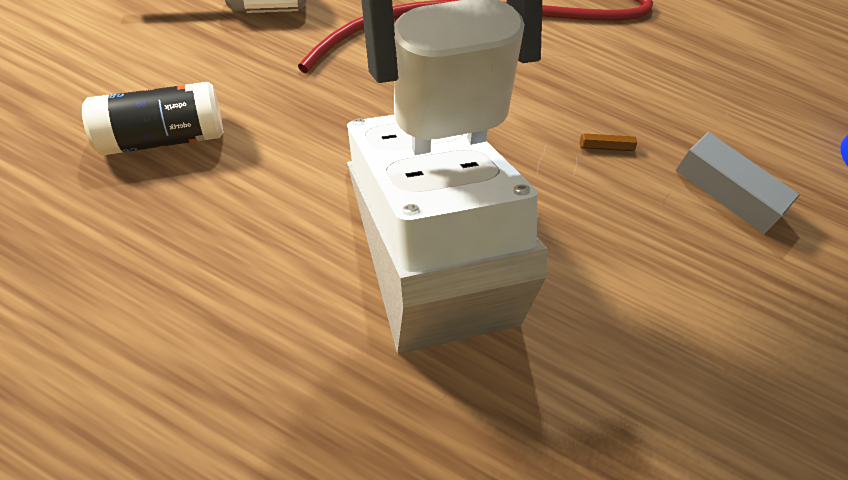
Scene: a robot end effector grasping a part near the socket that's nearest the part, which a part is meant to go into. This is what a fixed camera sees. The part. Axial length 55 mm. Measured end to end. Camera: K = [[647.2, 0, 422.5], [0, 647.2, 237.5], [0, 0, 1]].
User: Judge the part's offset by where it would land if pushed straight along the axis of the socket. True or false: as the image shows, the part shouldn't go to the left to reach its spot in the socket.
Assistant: False

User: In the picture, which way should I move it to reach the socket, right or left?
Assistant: left

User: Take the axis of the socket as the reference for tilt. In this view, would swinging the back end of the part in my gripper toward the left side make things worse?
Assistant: No

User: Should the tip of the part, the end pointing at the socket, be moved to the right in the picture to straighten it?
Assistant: Yes

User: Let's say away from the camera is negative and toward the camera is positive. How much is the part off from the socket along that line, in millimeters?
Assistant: -3.3 mm

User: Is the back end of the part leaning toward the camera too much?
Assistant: Yes
